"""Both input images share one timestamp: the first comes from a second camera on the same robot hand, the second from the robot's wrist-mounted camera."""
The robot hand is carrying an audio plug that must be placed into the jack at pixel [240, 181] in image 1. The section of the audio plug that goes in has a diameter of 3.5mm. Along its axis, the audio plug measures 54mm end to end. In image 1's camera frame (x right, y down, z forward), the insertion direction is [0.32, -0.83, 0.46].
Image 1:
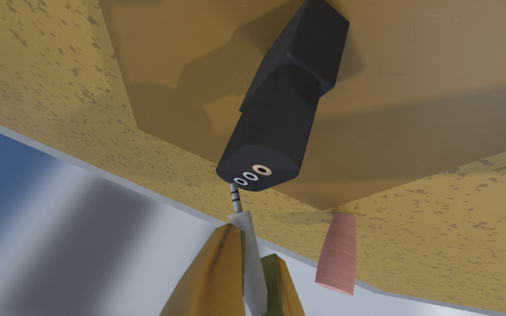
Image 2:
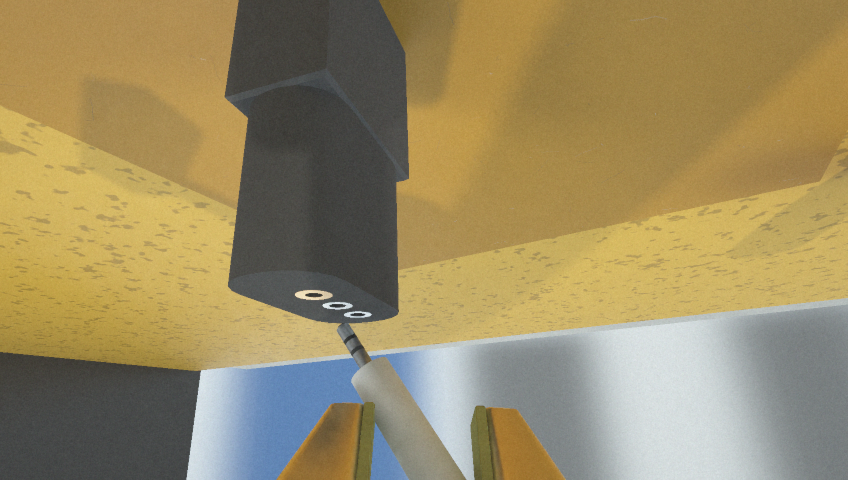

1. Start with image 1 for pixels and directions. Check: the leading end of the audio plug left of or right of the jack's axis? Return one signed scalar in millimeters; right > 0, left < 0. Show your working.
Tip at (232,182), jack at (240,181)
Gap along the axis ≈ 2.8 mm
Pushed straight in, it lands at (235,177)
Its miss has a component of 6.9 px left
Scale that way ≈ 2.12 px/mm
Offset = 6.9 / 2.12 = 3.3 mm
Final answer: -3.3
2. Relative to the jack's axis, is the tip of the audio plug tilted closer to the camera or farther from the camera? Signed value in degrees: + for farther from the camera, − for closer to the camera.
-9
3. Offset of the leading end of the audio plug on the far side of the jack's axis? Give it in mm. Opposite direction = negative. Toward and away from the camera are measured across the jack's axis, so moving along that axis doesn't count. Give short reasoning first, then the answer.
Image 1: tip at (232,182), jack at (240,181)
Image 2: tip at (341,326), jack at (357,314)
Let g be the gap along the axis, d the offset away from image 1's camera, and s the offset to the right in image 1
s ≈ -3.3 mm
In image 1 it looks 1.8 mm out along the axis: 0.94 g + 0.35 d + 0.01 s = 1.8
In image 2 it looks -3.9 mm across the axis (right is positive): 0.67 d + 0.74 s = -3.9
Solving: g = 2.8 mm, d = -2.2 mm
Final answer: -2.2
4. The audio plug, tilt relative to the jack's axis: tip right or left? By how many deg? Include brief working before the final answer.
Tip at (232,182)
50 mm back along its center line: (257,300)
If it were straight, that would be at (183,302)
The difference has a component of 70.7 px right
At about 2.57 px/mm, that's 70.7 / 2.57 = 27.5 mm
Its rear end leans asin(27.5 / 50) = 33° that way, so its tip points left
Final answer: 33 degrees left
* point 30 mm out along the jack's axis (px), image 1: (216,244)
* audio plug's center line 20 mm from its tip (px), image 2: (382,391)
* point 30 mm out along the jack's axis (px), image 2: (356,442)
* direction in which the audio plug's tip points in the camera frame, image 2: [-0.56, -0.67, 0.48]
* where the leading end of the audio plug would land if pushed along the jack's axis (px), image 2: (342,315)
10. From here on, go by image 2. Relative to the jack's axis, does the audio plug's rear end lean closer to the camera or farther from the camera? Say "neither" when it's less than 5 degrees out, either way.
closer
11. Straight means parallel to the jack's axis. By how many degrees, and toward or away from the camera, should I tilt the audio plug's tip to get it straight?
19 degrees, toward the camera.
